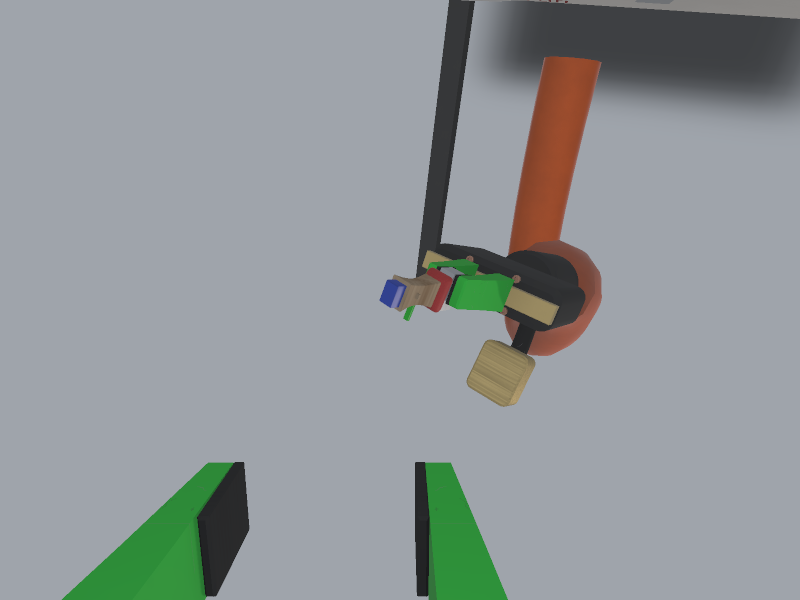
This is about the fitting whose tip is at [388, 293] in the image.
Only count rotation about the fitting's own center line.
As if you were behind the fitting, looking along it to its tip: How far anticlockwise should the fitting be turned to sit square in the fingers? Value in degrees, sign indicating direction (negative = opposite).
-4
